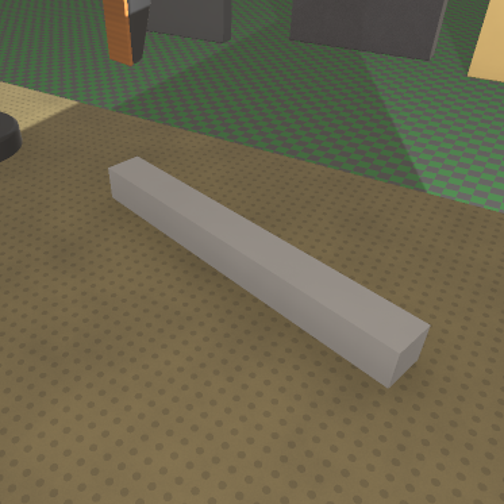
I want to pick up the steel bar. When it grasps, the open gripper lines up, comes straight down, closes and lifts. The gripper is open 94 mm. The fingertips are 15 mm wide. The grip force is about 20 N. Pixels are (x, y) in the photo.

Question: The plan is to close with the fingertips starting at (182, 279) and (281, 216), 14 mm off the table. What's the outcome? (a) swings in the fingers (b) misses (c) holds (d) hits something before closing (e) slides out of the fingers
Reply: c
